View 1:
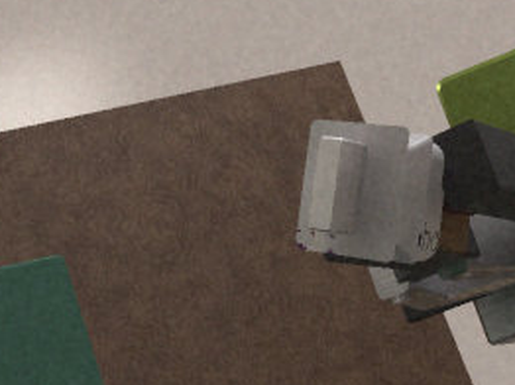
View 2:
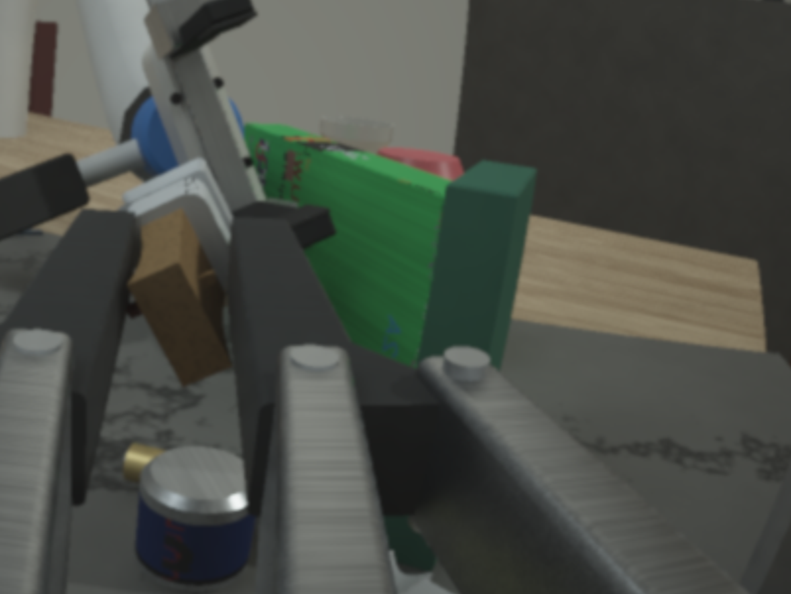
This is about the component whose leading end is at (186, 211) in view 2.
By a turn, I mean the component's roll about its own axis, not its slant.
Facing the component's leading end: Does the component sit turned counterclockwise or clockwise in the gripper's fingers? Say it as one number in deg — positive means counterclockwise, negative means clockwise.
-29

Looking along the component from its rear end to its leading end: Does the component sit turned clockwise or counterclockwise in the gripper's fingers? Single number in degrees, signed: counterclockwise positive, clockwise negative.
29

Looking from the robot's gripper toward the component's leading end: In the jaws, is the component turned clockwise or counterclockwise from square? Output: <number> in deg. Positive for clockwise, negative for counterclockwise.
-29
